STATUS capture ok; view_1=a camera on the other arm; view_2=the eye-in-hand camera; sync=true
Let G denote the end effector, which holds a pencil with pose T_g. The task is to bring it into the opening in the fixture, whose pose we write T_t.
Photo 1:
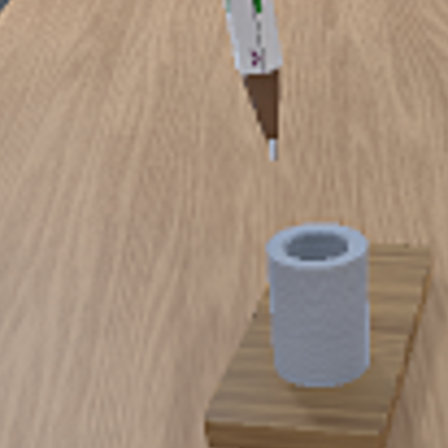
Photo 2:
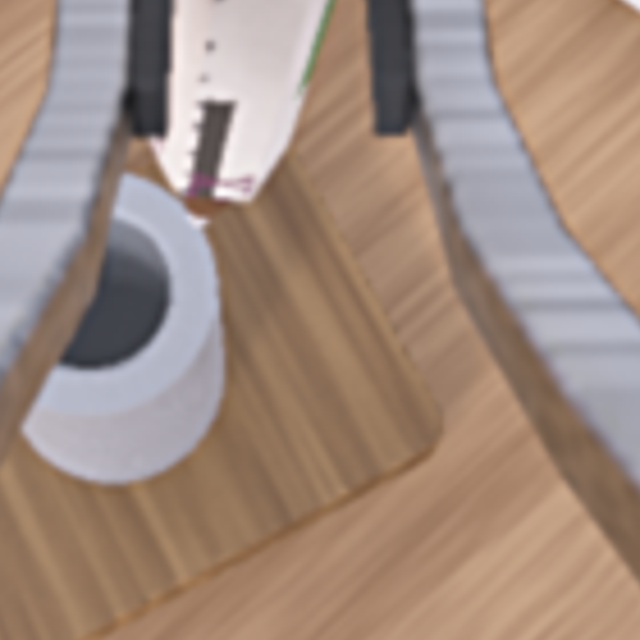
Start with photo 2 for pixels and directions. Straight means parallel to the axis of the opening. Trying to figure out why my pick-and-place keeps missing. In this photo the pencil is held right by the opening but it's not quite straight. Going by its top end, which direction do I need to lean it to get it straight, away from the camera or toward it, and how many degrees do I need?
Away from the camera, 3.7°

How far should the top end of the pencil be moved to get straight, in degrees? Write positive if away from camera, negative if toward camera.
+3.7°

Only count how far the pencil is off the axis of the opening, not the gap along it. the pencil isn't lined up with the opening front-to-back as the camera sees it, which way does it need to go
back, away from the camera

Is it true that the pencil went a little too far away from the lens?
No
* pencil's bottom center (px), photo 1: (275, 160)
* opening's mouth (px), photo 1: (316, 245)
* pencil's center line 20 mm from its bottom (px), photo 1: (261, 77)
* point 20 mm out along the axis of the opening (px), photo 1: (313, 167)
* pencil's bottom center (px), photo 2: (198, 220)
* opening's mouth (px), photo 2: (92, 288)
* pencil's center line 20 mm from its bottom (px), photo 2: (214, 148)
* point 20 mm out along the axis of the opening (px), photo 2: (73, 224)
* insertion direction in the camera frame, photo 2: [0.01, 0.47, 0.88]
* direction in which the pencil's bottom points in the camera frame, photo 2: [-0.08, 0.43, 0.90]
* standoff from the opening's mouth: 25 mm
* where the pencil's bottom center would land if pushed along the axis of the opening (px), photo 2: (207, 302)
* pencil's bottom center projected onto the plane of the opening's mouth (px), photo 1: (281, 261)

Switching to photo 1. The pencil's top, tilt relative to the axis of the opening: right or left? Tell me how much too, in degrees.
5.5 deg left

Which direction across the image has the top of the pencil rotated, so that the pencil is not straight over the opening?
Left
